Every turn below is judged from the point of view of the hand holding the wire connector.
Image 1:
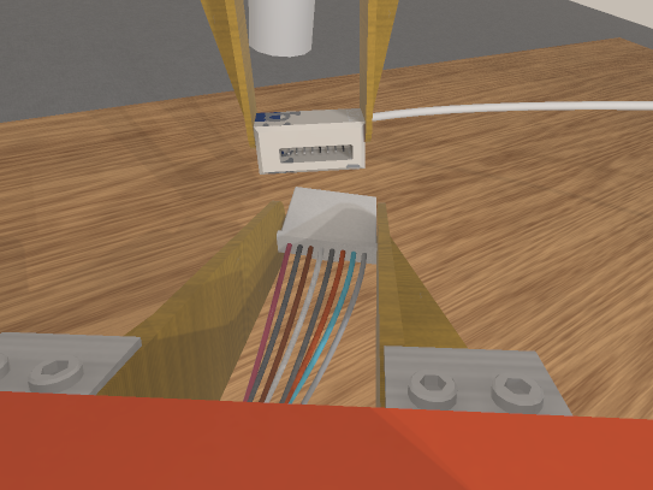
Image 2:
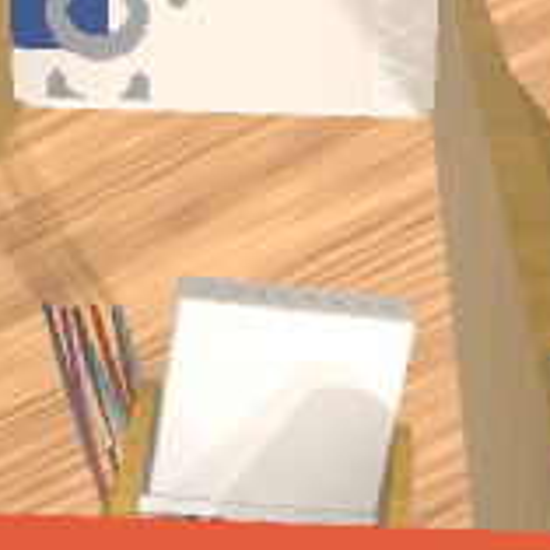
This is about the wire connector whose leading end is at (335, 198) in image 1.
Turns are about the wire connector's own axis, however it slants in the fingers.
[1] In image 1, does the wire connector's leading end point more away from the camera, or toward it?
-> away
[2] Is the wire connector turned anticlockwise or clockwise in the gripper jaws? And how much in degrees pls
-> clockwise, 7°
